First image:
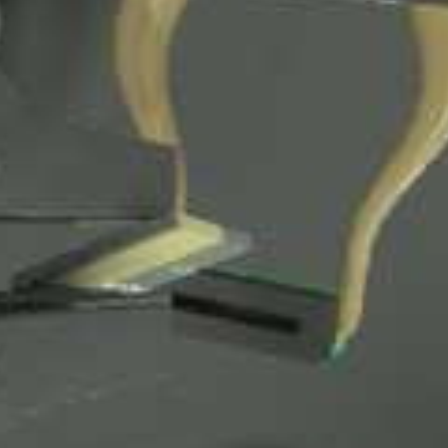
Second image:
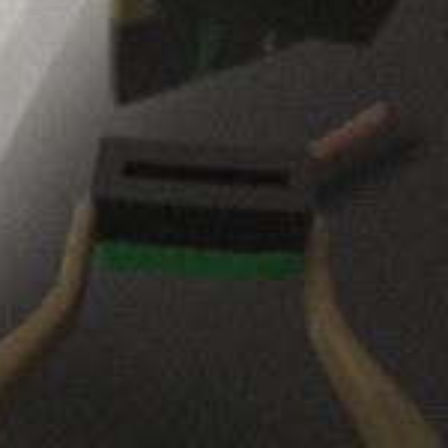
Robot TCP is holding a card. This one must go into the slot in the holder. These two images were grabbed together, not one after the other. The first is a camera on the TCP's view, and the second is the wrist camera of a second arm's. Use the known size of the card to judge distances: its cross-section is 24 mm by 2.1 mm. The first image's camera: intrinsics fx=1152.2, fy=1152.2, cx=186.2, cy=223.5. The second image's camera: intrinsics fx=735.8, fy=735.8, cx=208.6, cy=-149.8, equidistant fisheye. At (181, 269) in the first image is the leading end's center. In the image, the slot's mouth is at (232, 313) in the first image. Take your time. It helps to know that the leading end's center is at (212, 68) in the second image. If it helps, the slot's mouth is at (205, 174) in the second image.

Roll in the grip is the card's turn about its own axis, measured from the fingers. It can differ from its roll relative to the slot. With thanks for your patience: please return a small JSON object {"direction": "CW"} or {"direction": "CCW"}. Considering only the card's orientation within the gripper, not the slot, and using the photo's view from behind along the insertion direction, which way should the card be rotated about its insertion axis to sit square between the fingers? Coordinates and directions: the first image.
{"direction": "CW"}
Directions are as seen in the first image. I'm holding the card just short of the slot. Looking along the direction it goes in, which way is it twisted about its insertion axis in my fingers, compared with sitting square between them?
Counterclockwise
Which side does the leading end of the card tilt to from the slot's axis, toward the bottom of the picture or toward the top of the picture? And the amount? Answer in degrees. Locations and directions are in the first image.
Down, 6 deg
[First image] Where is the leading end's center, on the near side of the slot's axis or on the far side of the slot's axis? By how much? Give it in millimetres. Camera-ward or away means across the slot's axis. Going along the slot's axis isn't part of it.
Near side, 3.1 mm
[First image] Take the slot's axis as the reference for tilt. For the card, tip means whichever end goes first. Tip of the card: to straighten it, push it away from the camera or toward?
Away
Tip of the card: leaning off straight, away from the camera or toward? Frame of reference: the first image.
Toward
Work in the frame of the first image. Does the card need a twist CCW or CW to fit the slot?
It needs a 31° twist CW.
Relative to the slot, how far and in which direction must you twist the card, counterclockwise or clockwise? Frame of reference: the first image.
Twist it 31° clockwise.
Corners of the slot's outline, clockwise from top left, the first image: (170, 291), (300, 319), (297, 335), (167, 307)
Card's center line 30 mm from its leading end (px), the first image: (96, 253)
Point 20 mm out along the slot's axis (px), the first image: (198, 320)
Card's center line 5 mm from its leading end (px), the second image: (217, 39)
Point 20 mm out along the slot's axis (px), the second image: (211, 88)
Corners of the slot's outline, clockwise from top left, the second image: (124, 160), (287, 170), (287, 186), (122, 175)
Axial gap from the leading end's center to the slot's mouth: 33.7 mm
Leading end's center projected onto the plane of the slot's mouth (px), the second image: (201, 223)
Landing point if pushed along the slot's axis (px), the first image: (241, 264)
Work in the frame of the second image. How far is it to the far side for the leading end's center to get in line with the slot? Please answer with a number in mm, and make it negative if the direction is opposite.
9.0
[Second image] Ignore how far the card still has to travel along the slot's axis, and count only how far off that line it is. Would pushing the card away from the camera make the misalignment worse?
No
